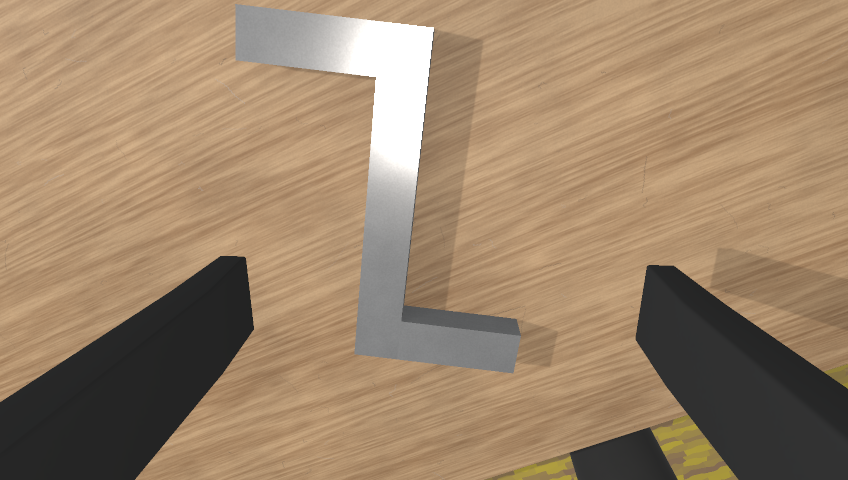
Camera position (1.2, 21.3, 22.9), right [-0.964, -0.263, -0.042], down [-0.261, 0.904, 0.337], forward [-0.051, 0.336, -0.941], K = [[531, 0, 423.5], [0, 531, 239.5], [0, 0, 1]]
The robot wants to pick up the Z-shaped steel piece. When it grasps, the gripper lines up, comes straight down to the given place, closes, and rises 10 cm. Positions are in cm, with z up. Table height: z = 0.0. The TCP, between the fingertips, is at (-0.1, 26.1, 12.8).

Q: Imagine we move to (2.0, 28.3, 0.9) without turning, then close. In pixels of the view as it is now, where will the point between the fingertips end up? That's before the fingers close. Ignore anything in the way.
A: (385, 209)

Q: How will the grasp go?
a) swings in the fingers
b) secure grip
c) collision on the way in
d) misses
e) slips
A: b

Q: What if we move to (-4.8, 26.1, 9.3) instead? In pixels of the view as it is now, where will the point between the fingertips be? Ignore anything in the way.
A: (608, 286)

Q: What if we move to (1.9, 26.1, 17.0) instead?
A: (300, 400)

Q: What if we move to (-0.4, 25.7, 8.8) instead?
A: (459, 227)

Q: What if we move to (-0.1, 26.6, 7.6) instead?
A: (440, 237)

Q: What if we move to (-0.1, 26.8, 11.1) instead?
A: (435, 292)

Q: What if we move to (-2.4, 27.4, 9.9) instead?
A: (511, 313)
